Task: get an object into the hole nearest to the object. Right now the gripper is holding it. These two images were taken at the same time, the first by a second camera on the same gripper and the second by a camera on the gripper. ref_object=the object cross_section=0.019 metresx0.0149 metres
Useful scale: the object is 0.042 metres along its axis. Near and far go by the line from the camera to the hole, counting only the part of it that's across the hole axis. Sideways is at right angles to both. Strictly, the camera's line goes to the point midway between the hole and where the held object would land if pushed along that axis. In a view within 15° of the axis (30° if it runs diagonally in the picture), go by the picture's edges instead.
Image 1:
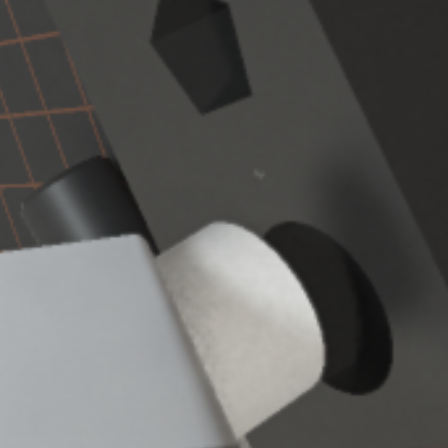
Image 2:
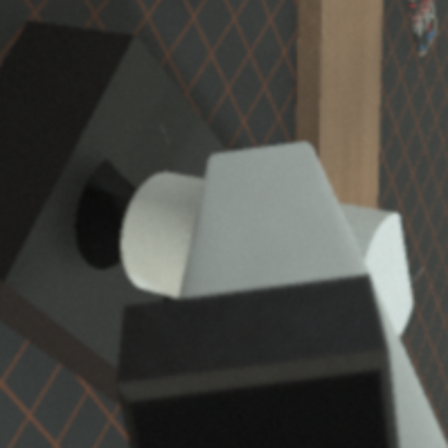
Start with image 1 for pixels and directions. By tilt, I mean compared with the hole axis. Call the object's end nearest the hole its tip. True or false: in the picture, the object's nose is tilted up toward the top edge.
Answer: True

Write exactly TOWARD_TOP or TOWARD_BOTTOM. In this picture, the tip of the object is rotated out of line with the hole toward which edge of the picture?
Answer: TOWARD_TOP

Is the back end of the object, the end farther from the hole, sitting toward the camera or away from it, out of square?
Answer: Away from it

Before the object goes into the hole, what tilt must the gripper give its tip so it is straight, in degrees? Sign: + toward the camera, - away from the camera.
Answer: -1.9°

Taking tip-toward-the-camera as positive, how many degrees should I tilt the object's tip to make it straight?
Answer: -1.9 degrees

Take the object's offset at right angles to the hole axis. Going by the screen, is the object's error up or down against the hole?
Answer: The error is up on the screen.

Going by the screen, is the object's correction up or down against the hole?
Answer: The correction is down on the screen.

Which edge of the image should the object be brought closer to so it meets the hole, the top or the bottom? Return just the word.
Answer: bottom

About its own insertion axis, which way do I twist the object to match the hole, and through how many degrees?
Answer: Counterclockwise, through 30.4 degrees.
